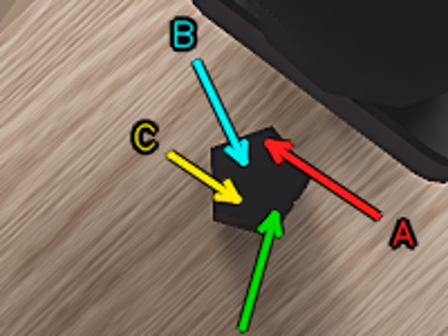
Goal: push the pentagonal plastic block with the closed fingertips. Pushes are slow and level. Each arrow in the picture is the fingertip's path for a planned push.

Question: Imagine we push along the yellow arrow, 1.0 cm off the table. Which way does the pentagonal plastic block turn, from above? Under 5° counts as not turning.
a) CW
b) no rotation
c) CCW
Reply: c
